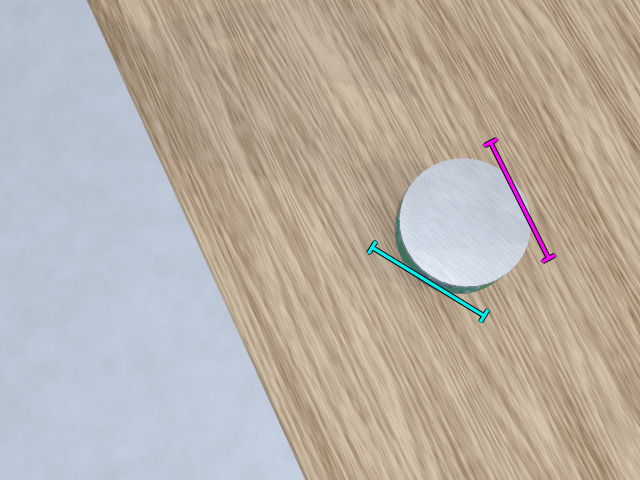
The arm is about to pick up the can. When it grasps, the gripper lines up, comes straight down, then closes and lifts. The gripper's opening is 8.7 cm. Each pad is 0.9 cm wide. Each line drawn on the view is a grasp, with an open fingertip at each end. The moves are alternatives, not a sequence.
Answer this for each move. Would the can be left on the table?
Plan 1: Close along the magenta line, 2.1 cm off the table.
Yes.
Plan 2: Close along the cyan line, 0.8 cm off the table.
Yes.
